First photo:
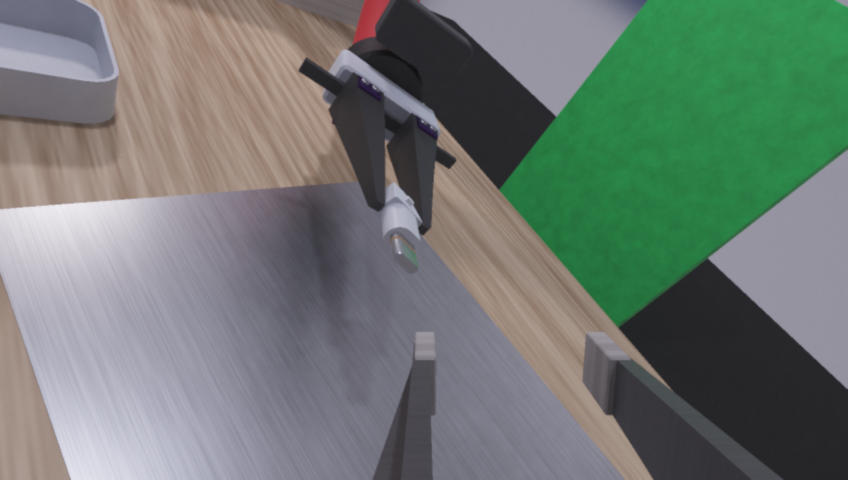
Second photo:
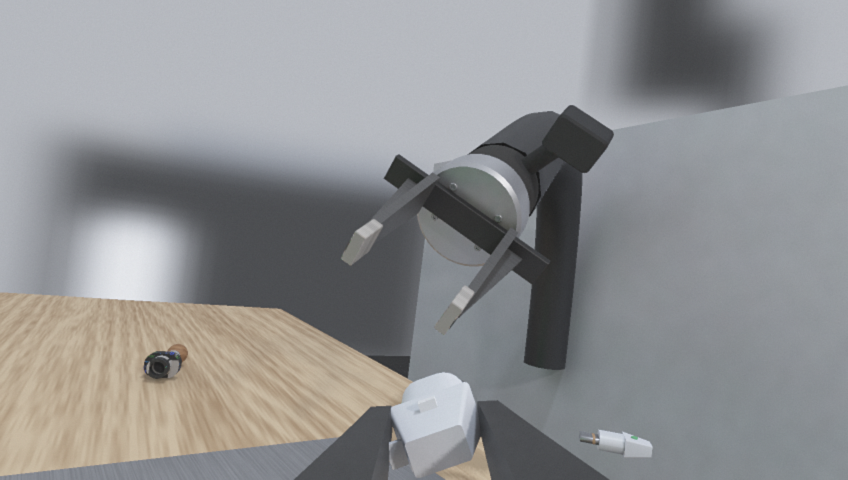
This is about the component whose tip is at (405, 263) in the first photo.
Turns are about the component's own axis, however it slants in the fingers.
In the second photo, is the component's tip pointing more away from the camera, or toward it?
Away

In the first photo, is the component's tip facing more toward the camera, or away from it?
Toward

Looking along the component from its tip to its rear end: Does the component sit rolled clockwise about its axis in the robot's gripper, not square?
Yes

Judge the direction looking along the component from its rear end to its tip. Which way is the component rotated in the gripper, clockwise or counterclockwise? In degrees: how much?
Counterclockwise, 16°

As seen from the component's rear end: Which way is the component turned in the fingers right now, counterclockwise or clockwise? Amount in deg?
Counterclockwise, 16°

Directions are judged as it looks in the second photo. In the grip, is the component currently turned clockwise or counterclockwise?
Counterclockwise
